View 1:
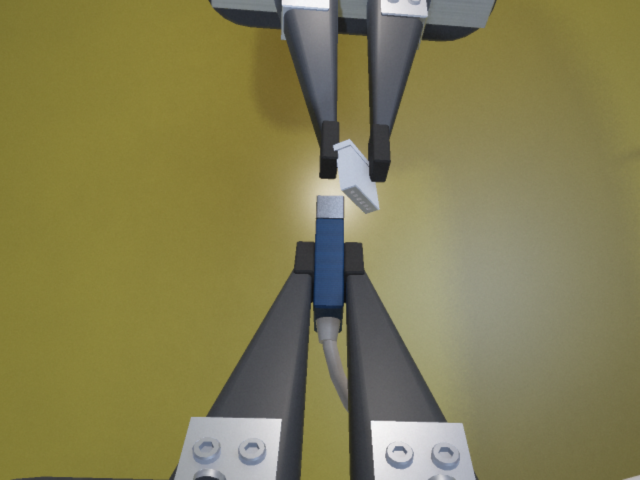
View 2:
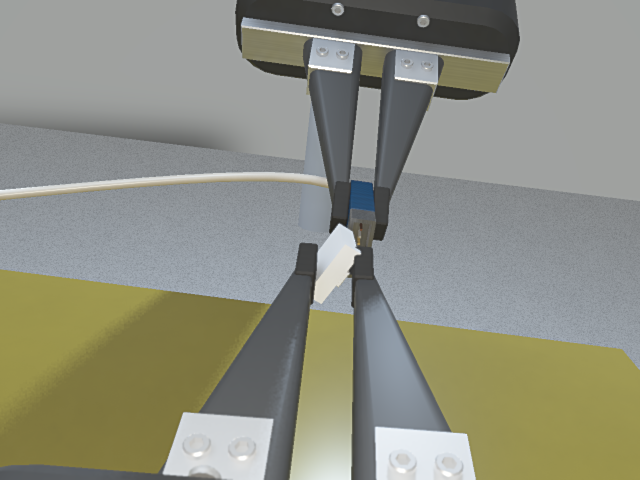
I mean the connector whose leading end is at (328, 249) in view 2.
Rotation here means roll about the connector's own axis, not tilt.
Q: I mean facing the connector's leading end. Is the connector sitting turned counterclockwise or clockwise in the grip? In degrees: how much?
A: Counterclockwise, 32 deg

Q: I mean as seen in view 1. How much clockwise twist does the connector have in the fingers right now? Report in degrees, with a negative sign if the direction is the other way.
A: -32

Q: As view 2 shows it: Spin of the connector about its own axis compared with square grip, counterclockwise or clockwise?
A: Clockwise

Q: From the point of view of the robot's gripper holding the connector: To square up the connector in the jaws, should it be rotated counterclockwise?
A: Yes

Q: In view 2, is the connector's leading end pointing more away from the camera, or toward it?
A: Away
